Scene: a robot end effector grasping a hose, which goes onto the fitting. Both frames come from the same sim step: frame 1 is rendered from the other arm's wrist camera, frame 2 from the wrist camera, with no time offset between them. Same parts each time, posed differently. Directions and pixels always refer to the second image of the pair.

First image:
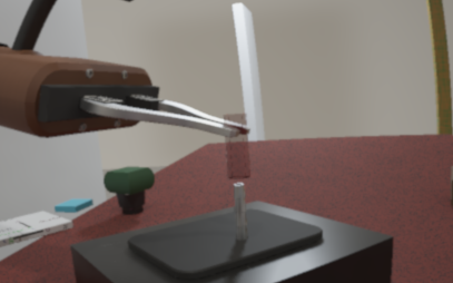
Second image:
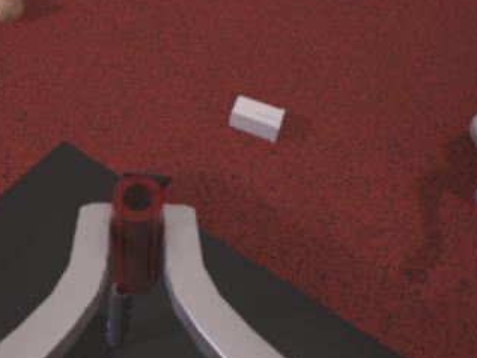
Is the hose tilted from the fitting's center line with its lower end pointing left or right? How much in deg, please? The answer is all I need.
3° right

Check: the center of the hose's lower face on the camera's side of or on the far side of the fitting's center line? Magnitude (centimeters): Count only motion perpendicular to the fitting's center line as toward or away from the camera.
0.2 cm to the far side

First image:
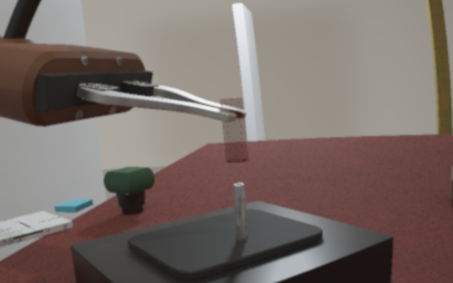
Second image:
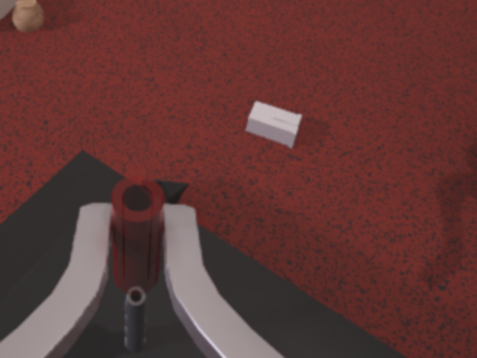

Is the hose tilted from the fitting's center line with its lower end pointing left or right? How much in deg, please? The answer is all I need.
0°

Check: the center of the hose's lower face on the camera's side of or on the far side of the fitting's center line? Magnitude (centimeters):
0.0 cm

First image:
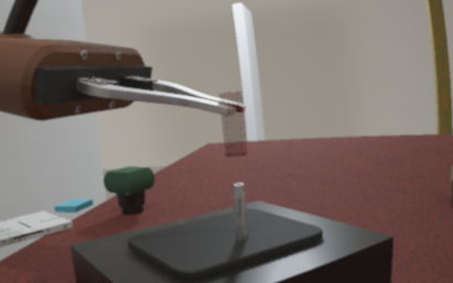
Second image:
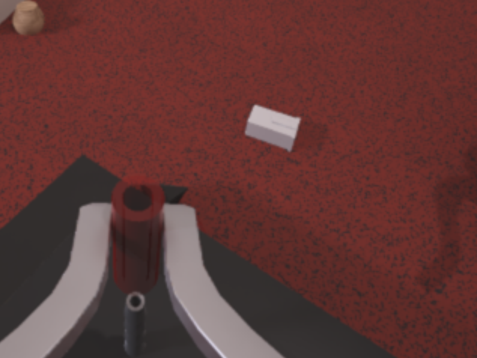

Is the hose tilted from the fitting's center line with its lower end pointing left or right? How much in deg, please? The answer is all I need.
0°

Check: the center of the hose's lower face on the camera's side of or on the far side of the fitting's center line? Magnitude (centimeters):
0.0 cm

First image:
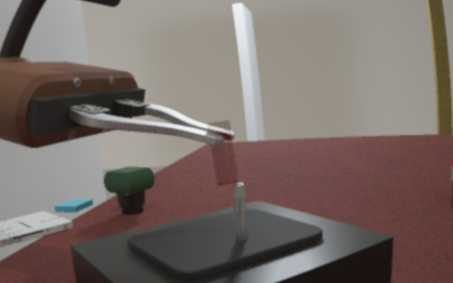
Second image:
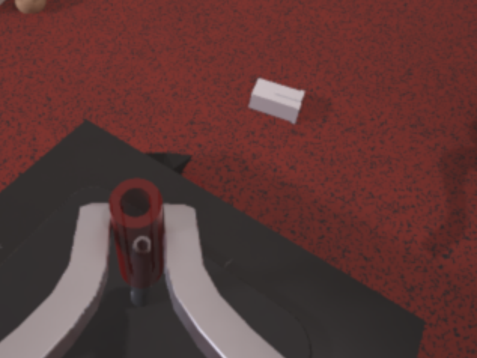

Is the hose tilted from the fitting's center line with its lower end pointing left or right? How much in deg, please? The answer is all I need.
3° right

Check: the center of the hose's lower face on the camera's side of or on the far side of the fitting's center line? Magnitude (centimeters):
0.6 cm to the camera's side
